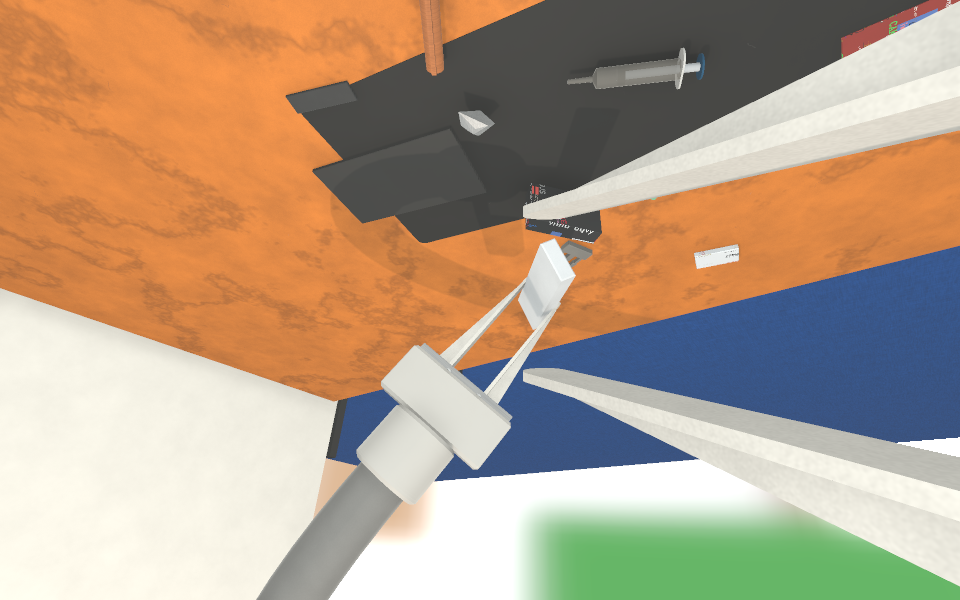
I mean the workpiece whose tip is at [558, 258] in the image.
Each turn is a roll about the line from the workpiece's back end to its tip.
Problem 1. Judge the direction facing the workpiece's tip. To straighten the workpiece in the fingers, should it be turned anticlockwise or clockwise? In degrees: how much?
26° anticlockwise

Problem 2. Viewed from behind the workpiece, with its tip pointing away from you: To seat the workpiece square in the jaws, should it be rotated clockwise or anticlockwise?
clockwise

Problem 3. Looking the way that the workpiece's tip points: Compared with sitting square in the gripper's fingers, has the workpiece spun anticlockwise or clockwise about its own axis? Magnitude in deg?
26° anticlockwise

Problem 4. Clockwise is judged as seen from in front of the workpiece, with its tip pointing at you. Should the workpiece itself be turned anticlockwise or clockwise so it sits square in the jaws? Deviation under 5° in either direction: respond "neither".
anticlockwise
